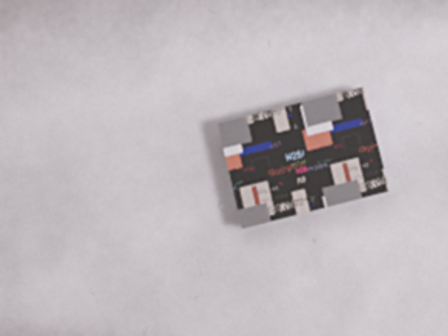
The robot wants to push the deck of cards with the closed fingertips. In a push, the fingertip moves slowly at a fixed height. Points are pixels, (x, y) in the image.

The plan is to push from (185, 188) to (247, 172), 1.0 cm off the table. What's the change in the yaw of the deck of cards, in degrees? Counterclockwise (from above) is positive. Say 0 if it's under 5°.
0

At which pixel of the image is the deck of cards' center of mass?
(304, 157)
